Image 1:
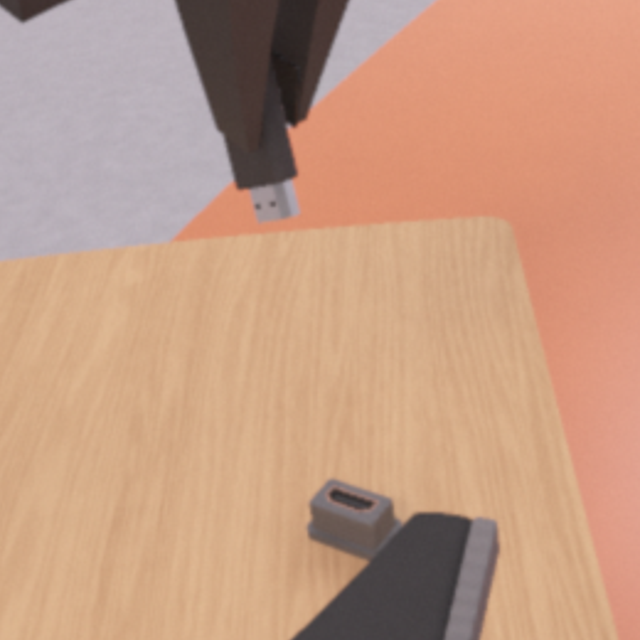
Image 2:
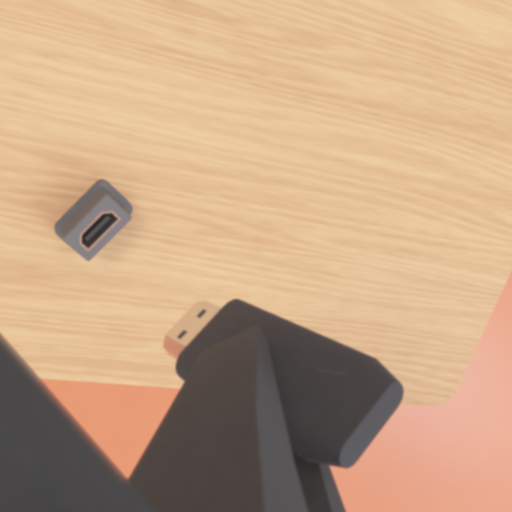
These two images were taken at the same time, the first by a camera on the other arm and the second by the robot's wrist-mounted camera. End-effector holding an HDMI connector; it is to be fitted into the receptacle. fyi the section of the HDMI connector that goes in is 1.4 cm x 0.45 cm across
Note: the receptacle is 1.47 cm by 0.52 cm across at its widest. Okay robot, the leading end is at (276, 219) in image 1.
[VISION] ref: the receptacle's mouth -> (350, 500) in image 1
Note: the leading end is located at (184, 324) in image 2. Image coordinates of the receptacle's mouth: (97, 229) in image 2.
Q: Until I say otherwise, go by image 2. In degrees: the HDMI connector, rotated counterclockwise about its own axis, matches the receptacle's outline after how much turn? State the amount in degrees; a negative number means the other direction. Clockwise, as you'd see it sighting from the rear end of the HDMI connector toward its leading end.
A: 11
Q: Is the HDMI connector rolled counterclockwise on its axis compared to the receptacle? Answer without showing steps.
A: no
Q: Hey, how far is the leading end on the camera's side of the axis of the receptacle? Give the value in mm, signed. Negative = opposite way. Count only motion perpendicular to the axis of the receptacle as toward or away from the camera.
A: 4.3
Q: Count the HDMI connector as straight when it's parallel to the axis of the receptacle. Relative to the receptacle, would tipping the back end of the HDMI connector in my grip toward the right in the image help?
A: No
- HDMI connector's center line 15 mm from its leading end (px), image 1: (261, 160)
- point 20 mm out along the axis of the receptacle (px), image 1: (341, 446)
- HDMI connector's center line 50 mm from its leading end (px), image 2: (371, 423)
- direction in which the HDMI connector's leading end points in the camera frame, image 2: [-0.61, -0.27, 0.75]
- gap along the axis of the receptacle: 86.9 mm
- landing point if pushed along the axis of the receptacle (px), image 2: (120, 205)
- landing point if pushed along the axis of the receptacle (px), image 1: (318, 489)
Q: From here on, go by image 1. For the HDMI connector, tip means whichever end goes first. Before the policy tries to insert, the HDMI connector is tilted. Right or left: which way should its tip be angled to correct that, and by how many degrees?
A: Left, 7 degrees
